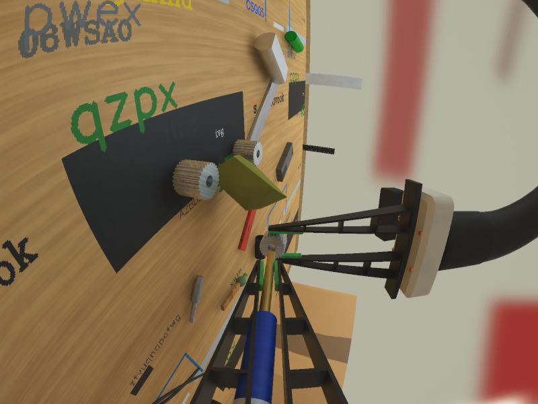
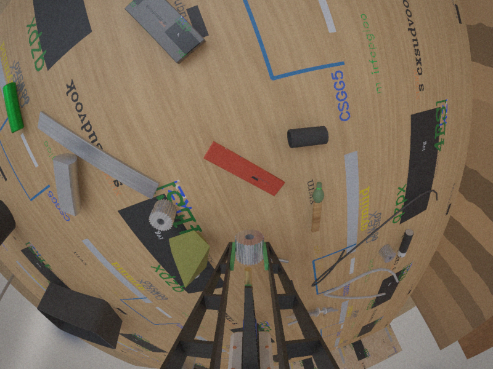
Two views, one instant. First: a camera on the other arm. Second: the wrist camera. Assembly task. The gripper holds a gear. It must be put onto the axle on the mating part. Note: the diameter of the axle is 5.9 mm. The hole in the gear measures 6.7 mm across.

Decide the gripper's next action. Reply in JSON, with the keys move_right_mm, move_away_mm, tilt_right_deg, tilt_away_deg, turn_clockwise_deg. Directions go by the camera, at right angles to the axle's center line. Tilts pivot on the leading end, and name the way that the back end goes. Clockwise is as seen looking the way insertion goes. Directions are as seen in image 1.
{"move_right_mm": 0.1, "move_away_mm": -1.5, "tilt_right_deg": -6, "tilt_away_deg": 0, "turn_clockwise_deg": 0}
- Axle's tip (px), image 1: [271, 254]
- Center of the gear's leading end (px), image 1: [272, 248]
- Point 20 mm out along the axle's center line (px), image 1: [272, 242]
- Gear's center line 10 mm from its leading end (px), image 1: [273, 242]
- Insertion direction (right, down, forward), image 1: [-0.07, 0.28, -0.96]
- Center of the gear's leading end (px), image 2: [249, 256]
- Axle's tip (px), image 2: [247, 269]
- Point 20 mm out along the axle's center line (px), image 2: [247, 248]
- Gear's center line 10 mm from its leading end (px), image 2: [249, 246]
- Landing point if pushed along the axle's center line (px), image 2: [249, 268]
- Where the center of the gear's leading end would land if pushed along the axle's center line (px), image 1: [271, 255]
